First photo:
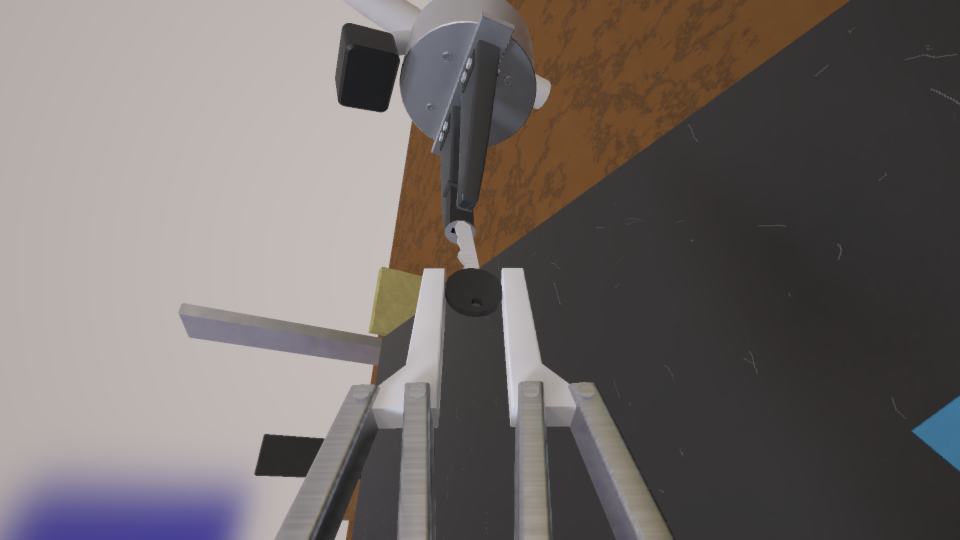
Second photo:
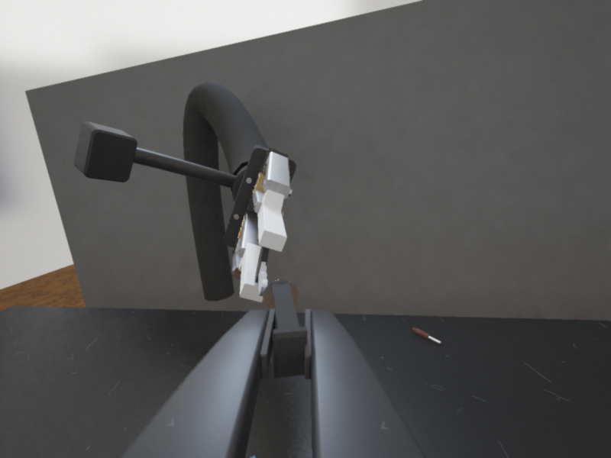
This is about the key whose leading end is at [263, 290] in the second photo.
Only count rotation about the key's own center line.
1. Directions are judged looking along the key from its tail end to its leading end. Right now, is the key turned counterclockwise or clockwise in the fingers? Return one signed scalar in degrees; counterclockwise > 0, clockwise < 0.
-7
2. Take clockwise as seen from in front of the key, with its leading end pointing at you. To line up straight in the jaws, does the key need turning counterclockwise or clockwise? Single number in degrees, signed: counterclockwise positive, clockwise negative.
-7
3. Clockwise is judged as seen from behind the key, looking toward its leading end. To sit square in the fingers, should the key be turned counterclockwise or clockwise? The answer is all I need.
Counterclockwise
